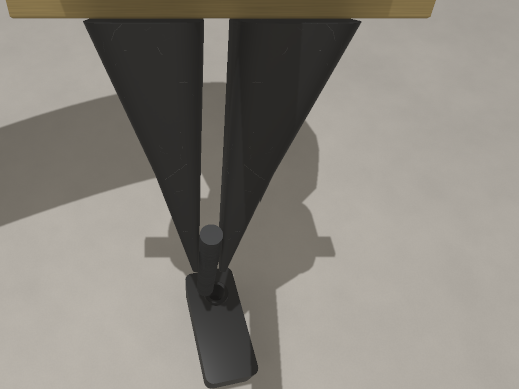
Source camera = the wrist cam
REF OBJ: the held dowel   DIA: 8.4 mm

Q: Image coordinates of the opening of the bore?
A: [216, 292]
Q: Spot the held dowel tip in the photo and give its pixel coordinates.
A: [205, 288]
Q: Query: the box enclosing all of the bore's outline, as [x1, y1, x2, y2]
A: [208, 284, 225, 300]
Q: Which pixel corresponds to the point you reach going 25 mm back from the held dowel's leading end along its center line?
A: [207, 270]
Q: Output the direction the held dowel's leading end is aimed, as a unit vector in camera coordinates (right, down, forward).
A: [0.00, 0.41, 0.91]
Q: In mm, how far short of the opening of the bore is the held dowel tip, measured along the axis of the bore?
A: 4.9 mm
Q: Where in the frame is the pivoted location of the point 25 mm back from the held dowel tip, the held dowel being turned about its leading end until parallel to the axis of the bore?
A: [207, 269]
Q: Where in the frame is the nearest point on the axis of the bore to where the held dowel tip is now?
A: [217, 289]
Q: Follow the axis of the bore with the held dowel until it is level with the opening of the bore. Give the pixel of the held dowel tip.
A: [205, 291]
